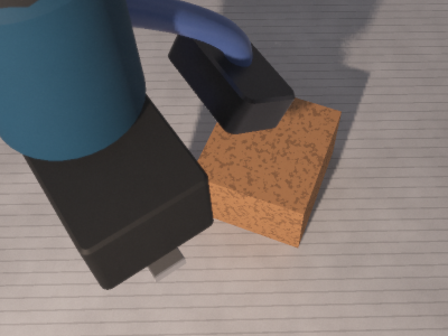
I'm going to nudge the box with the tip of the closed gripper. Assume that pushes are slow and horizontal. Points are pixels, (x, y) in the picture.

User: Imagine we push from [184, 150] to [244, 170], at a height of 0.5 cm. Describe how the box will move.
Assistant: It slides along with almost no turn.

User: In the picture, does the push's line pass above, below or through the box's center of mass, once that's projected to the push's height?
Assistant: Through it

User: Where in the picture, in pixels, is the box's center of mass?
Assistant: [267, 162]
